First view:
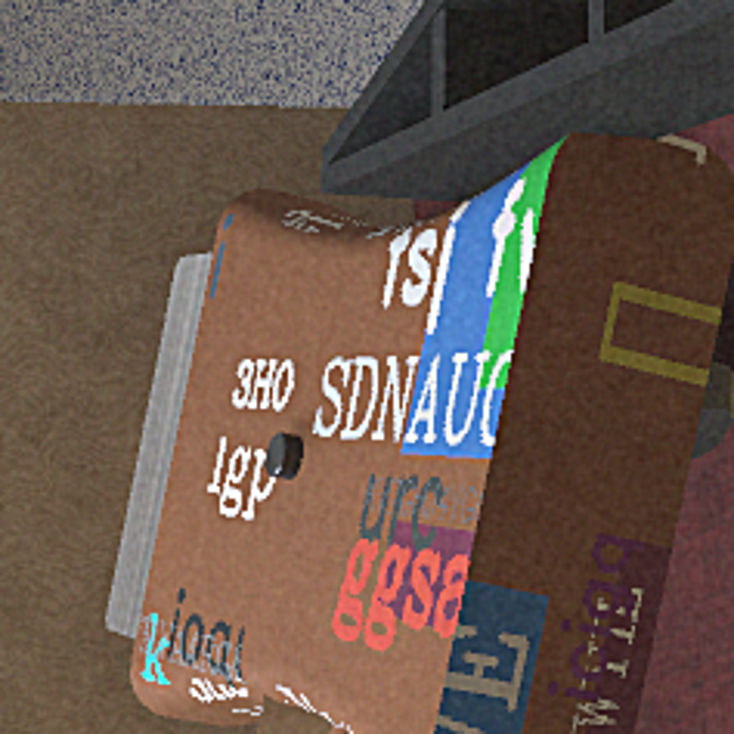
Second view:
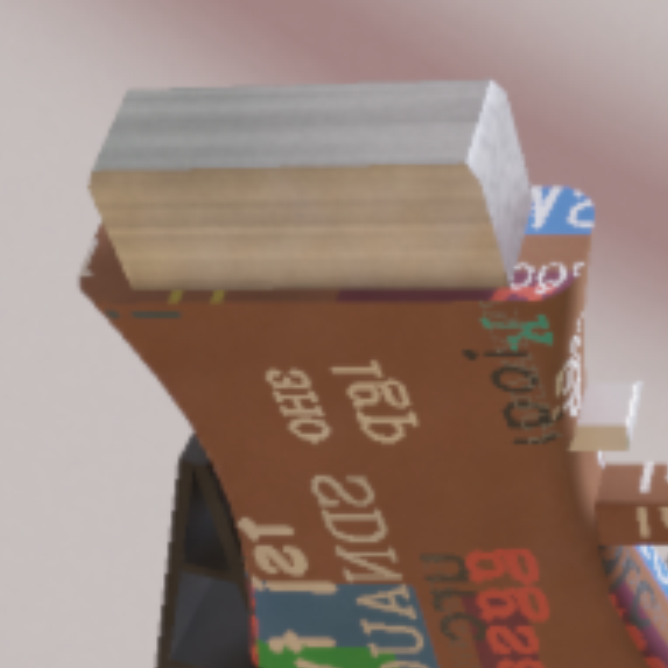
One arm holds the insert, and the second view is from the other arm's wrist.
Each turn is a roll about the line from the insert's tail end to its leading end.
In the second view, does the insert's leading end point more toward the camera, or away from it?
Toward

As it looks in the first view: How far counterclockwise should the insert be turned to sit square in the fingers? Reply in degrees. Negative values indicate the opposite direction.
10

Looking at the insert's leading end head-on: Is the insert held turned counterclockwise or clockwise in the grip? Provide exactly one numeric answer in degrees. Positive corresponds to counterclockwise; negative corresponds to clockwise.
10

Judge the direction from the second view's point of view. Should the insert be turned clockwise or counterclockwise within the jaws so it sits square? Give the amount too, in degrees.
10° clockwise
